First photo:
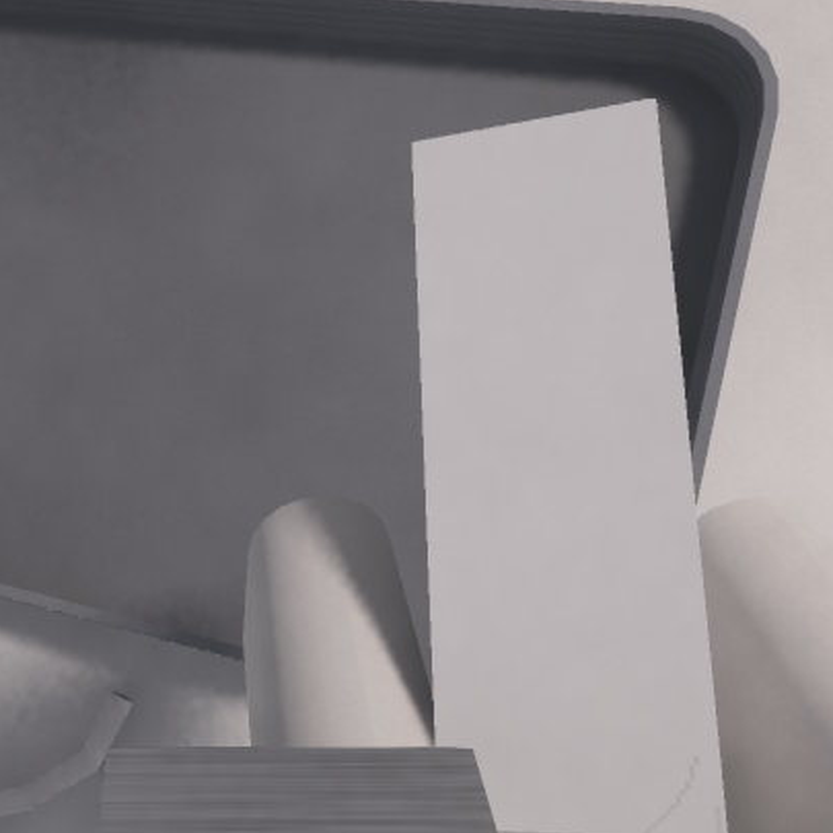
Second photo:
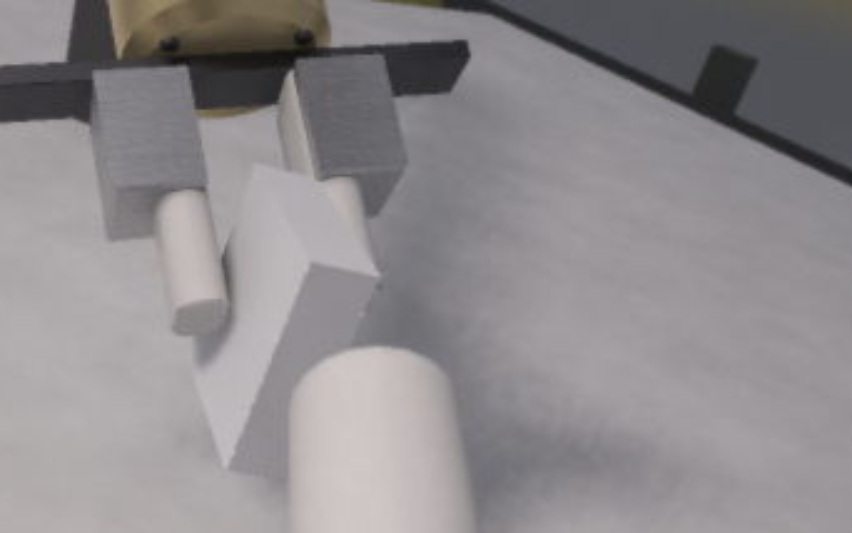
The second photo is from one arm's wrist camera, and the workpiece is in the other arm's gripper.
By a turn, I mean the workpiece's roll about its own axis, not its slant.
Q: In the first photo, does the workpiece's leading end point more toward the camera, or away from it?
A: Away
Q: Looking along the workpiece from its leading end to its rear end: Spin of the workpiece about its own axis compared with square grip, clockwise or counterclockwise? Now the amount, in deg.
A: Clockwise, 19°
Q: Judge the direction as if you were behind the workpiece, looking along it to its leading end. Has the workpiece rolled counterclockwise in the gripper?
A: Yes
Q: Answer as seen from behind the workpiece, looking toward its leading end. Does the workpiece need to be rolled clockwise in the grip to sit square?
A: Yes
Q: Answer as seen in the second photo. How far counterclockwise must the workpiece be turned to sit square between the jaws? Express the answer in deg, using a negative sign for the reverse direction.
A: 19
